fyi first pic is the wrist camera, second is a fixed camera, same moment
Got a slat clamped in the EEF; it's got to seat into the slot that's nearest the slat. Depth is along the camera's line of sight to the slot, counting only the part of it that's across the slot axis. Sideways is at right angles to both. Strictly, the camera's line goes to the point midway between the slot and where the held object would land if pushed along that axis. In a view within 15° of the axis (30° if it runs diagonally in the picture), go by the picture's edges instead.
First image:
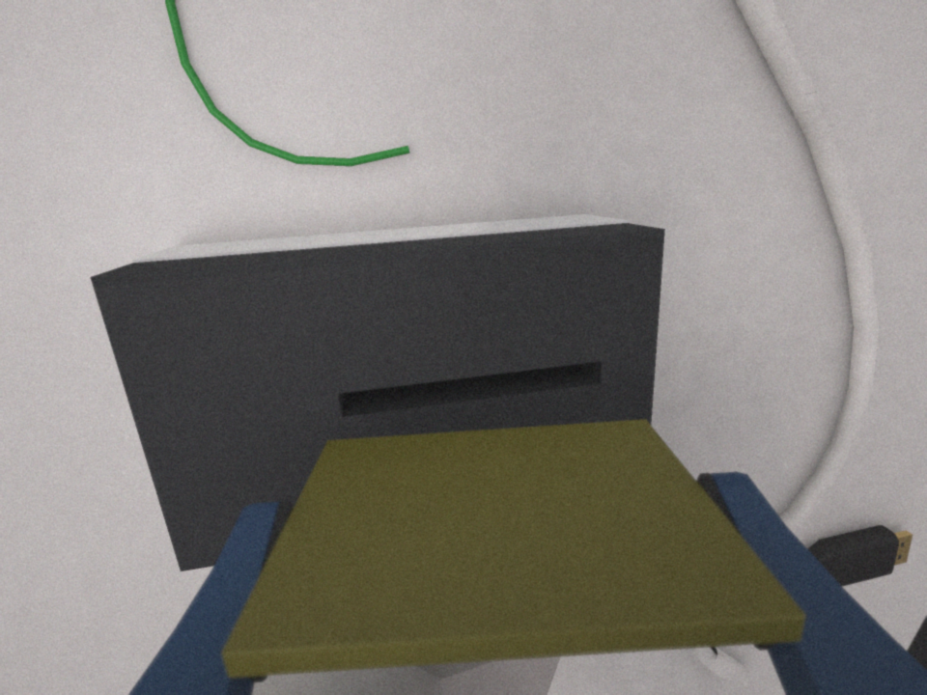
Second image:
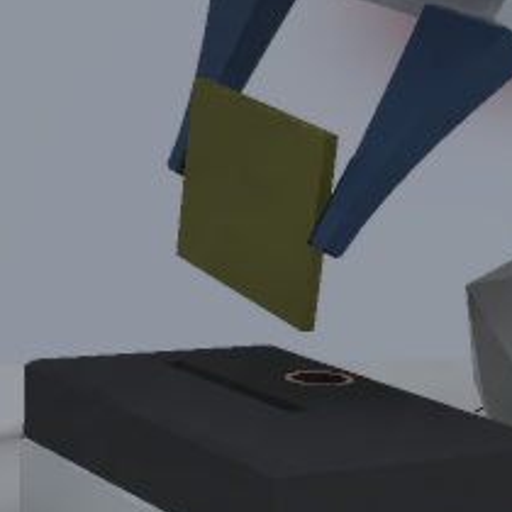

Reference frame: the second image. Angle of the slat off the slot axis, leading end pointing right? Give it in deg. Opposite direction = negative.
-4
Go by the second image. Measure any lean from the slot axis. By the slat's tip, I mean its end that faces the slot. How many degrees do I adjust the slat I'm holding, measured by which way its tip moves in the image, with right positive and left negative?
4°
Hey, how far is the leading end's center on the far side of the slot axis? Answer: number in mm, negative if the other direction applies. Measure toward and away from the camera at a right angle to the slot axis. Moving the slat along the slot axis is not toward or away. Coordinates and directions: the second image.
-2
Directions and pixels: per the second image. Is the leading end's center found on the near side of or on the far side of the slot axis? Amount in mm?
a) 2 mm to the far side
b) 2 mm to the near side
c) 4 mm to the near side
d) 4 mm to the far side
b
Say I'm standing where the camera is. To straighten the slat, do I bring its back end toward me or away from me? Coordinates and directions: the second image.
Away
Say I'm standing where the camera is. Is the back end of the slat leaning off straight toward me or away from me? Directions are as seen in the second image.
Toward
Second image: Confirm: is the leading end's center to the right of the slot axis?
Yes
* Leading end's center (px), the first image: [486, 437]
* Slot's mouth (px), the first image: [475, 388]
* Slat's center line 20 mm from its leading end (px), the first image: [496, 511]
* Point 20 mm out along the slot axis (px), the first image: [498, 433]
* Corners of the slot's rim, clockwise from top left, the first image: [338, 393], [601, 361], [600, 383], [341, 417]
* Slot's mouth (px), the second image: [232, 385]
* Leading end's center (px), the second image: [241, 291]
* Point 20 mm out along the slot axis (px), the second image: [236, 293]
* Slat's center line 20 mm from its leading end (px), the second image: [251, 200]
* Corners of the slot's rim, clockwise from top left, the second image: [161, 362], [181, 360], [311, 410], [289, 412]
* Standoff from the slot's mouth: 21 mm
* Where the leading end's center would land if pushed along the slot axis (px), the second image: [237, 387]
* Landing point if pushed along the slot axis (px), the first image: [465, 389]
